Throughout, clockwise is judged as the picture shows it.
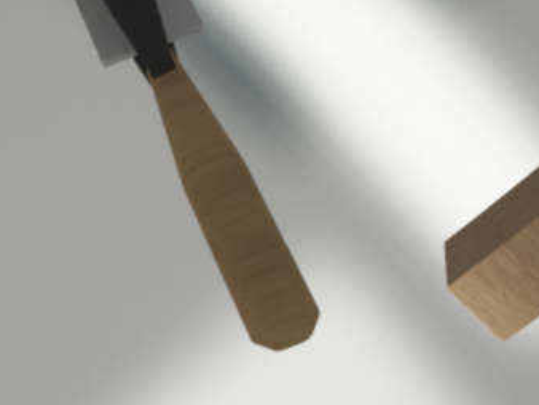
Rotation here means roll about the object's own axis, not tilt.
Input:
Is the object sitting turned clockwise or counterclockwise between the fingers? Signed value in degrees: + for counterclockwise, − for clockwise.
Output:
-7

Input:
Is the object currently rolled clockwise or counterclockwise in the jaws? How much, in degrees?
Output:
clockwise, 7°
